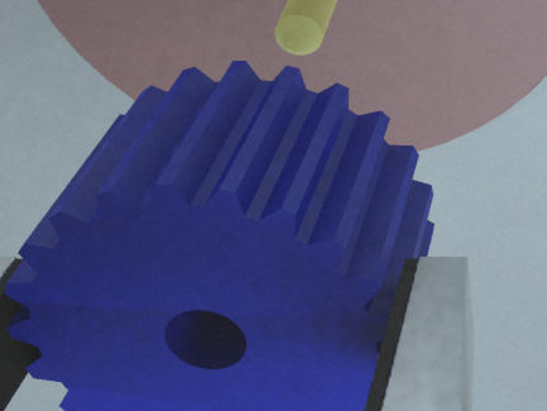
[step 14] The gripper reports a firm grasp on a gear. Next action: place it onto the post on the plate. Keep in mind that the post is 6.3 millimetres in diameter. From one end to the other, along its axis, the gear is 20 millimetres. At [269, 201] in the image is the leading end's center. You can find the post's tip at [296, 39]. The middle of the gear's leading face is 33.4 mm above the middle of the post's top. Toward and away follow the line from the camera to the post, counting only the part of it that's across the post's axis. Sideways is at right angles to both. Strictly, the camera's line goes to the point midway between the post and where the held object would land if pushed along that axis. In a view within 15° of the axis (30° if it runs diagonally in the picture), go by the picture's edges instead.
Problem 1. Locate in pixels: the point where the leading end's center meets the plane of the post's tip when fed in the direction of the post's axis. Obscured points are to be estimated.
[327, 44]
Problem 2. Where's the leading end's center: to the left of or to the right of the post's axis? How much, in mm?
right, 3.9 mm
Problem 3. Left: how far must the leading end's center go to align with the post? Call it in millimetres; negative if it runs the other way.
3.9
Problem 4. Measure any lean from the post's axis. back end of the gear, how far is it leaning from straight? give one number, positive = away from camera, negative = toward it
+1.8°
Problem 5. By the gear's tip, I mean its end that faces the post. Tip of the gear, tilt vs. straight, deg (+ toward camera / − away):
1.8°
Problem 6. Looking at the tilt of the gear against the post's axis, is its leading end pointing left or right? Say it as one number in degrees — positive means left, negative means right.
-3.3
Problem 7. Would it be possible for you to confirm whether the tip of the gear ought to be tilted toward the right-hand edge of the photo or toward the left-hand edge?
It ought to be tilted toward the left-hand edge.
